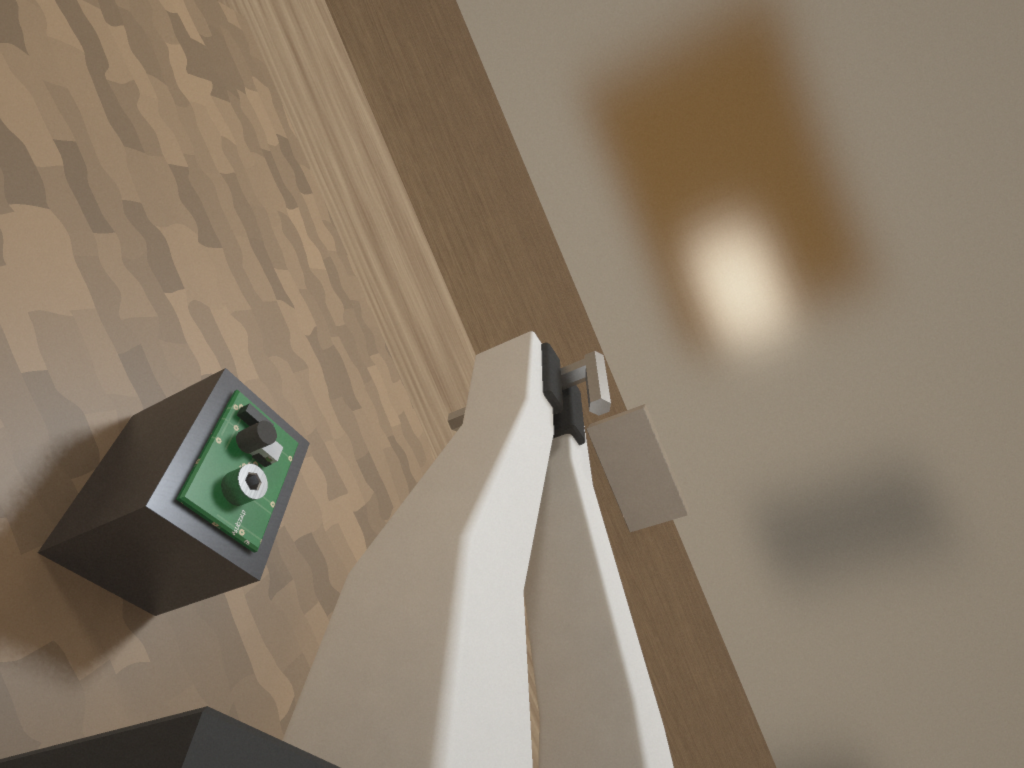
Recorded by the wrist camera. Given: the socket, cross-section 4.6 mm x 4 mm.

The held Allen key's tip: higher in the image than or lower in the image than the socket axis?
Lower
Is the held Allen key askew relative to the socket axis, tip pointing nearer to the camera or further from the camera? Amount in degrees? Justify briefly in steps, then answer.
Tip at (451, 423)
30 mm back along its center line: (580, 371)
If it were straight, that would be at (580, 371)
The difference has a component of 0.0 px nearer to the camera
At about 1.16 px/mm, that's 0.0 / 1.16 = 0.0 mm
Its tail end leans asin(0.0 / 30) = 0° that way
Answer: 0 degrees
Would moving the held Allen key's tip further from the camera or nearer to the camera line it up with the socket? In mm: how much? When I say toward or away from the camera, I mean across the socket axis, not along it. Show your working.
Tip at (451, 423), socket at (253, 481)
Gap along the axis ≈ 60.9 mm
Pushed straight in, it lands at (243, 506)
Its miss has a component of 18.6 px nearer to the camera
Scale that way ≈ 3.1 px/mm
Offset = 18.6 / 3.1 = 6.0 mm
Answer: Further, 6.0 mm
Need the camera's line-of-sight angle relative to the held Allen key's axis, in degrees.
64 degrees
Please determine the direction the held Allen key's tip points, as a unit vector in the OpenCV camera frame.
[-0.87, 0.36, 0.33]
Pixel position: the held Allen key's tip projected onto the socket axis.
(454, 397)
